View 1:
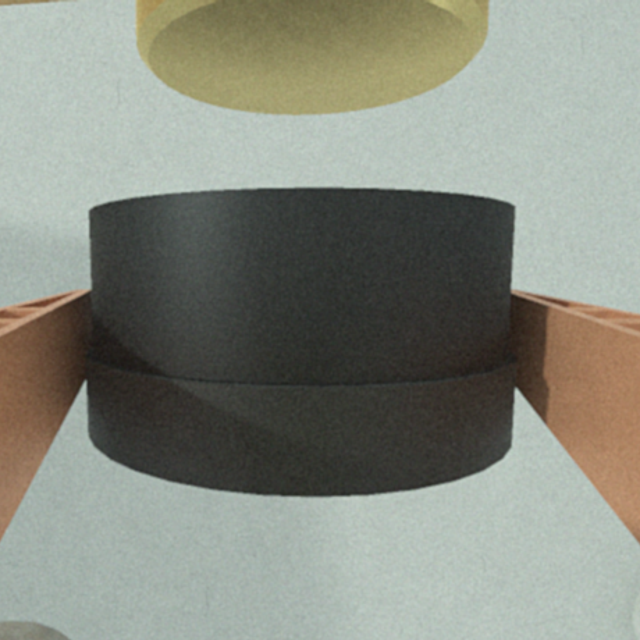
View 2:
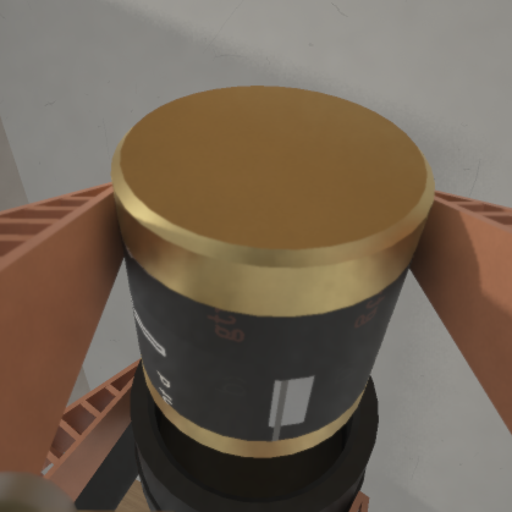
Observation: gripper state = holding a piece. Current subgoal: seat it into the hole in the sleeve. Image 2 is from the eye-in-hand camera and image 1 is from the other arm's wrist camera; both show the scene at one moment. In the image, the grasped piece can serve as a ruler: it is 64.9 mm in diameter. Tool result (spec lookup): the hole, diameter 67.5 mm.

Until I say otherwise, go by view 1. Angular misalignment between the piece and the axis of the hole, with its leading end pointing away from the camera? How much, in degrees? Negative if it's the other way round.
-1
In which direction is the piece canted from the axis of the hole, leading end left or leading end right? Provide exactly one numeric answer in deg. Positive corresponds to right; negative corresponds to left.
0
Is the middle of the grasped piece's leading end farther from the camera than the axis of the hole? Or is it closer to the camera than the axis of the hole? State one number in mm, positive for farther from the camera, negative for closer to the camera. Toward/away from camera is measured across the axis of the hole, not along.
-4
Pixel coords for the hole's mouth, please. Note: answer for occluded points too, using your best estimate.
x=296, y=218
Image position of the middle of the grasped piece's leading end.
x=306, y=68
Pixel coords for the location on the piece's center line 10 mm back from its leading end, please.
x=307, y=14
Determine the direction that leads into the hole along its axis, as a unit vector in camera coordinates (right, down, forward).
[0.00, 0.99, 0.12]
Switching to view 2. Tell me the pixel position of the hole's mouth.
x=253, y=388
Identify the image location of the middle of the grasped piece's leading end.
x=254, y=348
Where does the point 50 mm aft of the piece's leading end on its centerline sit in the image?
x=265, y=217
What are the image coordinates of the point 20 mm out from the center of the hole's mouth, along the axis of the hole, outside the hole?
x=256, y=353
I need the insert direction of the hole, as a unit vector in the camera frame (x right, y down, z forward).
[-0.01, 0.77, 0.64]
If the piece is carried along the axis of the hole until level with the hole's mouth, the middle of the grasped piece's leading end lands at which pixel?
x=250, y=399
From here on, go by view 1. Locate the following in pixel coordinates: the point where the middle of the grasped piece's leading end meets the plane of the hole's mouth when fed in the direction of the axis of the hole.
x=305, y=216
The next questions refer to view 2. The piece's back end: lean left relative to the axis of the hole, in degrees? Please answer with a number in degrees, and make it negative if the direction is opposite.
0
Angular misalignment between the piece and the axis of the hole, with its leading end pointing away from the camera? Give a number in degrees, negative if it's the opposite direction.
0
